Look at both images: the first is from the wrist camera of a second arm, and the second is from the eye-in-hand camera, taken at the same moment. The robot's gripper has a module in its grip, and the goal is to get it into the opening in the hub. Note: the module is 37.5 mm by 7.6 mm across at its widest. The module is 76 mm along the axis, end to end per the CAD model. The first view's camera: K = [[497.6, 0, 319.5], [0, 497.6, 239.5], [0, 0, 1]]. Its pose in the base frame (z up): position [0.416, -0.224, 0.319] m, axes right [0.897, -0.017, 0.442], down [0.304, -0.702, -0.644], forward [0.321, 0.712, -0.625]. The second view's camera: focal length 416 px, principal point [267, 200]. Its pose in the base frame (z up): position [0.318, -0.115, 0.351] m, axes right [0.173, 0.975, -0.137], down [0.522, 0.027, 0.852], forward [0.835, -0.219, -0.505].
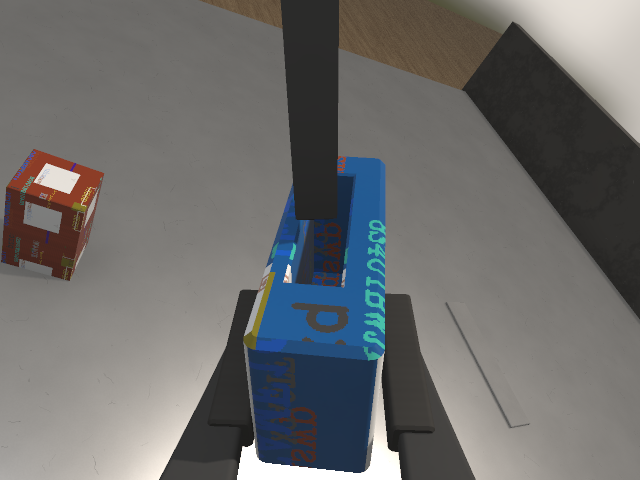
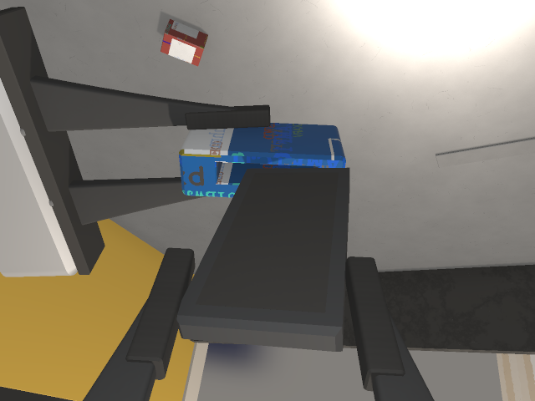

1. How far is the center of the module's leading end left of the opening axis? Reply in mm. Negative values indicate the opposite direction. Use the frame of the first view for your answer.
2.4
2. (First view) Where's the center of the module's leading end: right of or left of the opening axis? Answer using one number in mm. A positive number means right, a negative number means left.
-2.4
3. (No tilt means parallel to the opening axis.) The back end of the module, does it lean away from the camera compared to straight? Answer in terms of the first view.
No
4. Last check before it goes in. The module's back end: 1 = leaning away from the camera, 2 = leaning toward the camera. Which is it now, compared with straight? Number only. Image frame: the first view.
2
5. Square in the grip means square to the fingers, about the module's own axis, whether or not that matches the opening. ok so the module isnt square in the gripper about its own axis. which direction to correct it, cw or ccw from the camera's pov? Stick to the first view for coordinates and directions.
cw
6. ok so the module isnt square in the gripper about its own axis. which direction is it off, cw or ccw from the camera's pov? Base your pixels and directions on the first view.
ccw
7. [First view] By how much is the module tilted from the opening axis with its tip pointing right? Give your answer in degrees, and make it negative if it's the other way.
2
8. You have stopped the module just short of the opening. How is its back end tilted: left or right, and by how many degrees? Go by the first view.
Left, 2°
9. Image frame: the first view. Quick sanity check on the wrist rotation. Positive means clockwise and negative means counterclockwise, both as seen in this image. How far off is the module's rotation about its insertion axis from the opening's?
-8°
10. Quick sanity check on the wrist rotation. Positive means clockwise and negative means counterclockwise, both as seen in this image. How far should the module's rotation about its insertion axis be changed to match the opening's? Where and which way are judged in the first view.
8°
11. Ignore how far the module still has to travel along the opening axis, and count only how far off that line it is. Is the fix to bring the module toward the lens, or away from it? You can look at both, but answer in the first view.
Toward the lens, 12.2 mm.
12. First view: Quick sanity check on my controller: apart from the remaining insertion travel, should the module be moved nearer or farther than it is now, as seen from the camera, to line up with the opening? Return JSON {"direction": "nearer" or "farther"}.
{"direction": "nearer"}
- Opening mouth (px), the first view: [325, 219]
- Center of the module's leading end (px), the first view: [314, 165]
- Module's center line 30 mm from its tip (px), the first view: [309, 18]
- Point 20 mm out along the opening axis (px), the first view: [327, 122]
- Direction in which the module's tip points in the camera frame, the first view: [0.02, 0.72, 0.69]
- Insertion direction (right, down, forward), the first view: [-0.01, 0.82, 0.58]
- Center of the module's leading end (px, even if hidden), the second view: [298, 175]
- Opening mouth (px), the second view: [266, 175]
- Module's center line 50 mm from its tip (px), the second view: [275, 262]
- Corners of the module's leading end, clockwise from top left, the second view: [252, 170], [345, 169], [345, 180], [253, 181]
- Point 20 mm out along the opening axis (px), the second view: [264, 203]
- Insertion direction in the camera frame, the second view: [0.04, -0.54, 0.84]
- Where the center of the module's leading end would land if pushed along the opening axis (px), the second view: [298, 168]
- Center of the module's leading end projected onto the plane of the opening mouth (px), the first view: [314, 188]
